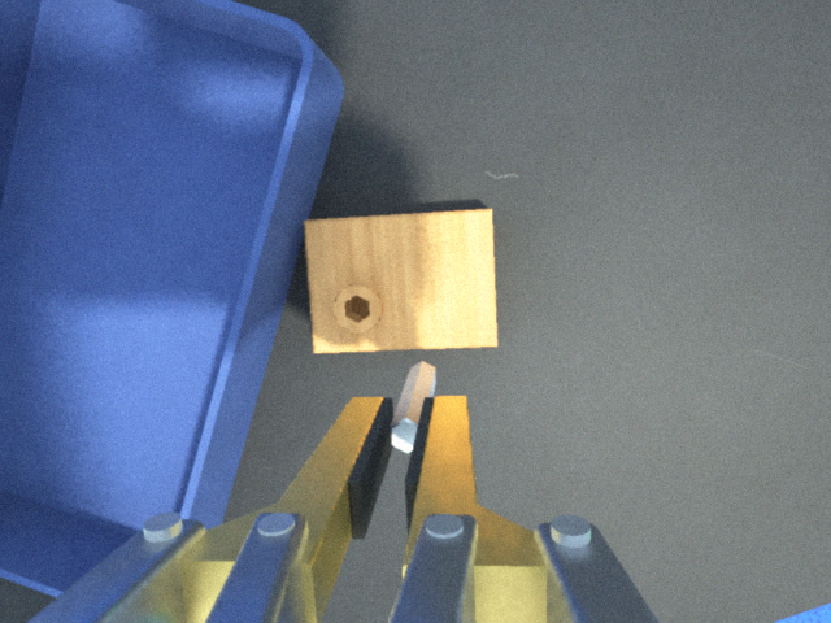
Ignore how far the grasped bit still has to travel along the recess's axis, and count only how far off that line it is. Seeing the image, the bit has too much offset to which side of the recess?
The right
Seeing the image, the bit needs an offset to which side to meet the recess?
The left
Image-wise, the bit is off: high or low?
Low
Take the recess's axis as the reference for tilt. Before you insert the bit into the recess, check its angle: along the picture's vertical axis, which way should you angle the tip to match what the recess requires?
Down
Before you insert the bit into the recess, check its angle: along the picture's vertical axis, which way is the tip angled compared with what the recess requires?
Up
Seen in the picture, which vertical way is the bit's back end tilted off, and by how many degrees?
Down, 3.7°
